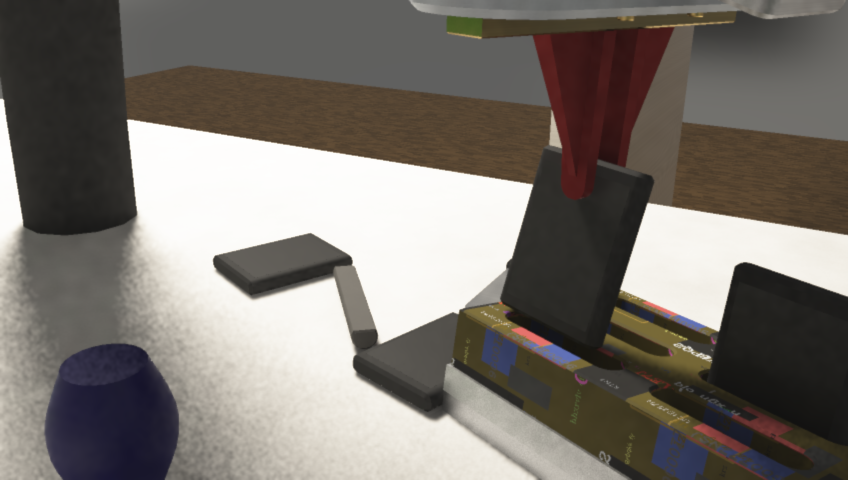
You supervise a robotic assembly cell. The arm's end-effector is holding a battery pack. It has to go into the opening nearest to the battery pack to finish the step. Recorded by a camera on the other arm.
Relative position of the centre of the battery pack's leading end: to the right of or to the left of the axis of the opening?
left

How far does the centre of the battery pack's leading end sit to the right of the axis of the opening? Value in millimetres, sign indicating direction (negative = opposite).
-6.3

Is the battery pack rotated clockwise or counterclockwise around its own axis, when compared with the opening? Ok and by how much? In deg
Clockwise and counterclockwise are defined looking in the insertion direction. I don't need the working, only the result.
counterclockwise, 1.0°

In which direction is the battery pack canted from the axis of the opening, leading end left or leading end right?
left

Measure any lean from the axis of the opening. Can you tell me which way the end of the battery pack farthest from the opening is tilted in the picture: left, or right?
Right

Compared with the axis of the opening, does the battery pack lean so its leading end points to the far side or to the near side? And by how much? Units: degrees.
near side, 6.7°

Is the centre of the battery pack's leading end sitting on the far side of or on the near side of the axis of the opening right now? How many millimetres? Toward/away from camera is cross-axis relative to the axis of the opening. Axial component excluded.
far side, 4.8 mm

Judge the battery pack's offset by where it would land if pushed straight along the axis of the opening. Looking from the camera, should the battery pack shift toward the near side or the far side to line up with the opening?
Near side

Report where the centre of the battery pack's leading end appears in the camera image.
[547, 324]

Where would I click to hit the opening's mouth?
[563, 338]

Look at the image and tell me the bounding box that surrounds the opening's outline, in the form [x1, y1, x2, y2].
[508, 312, 626, 368]

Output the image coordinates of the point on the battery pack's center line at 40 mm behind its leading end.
[580, 215]

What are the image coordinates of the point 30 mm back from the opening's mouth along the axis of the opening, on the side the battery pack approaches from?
[579, 255]

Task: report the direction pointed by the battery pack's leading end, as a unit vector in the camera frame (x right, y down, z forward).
[-0.25, 0.95, 0.18]

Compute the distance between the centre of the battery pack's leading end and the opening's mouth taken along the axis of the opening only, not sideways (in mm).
2.0 mm

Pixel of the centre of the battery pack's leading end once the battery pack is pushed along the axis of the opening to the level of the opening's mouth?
[546, 330]
